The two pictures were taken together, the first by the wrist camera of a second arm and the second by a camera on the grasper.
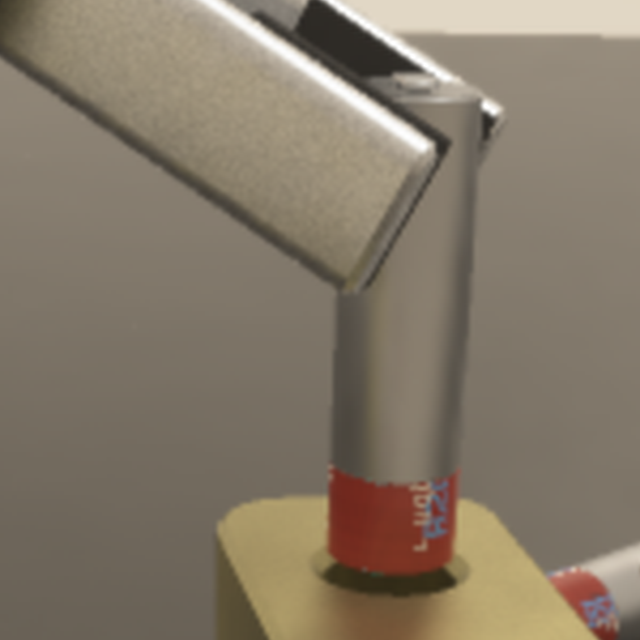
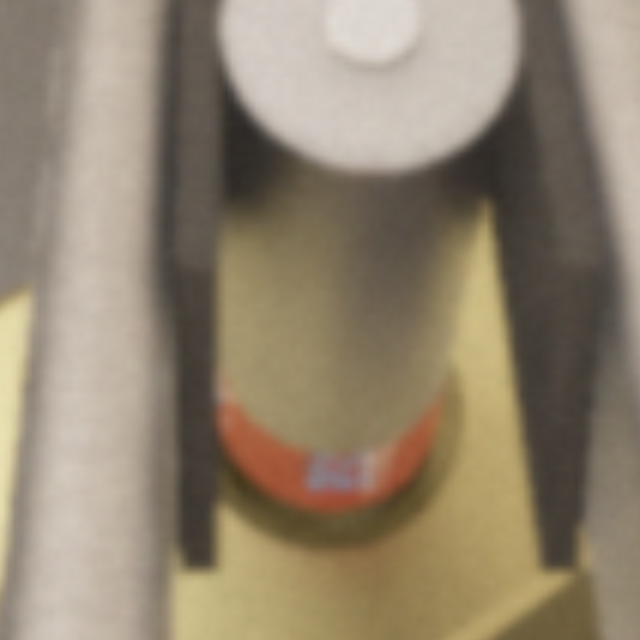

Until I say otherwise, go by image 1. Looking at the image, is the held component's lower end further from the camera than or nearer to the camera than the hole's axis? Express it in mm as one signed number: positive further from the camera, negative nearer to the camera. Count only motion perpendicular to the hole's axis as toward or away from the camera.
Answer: -0.2
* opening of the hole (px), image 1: [389, 565]
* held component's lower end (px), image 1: [390, 552]
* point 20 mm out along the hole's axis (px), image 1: [396, 431]
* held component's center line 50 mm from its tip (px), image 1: [408, 202]
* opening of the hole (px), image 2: [323, 403]
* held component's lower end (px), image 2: [327, 394]
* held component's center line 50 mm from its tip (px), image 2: [358, 132]
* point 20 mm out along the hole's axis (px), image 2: [333, 313]
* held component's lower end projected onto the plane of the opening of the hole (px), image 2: [326, 403]
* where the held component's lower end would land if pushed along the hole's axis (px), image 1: [389, 566]
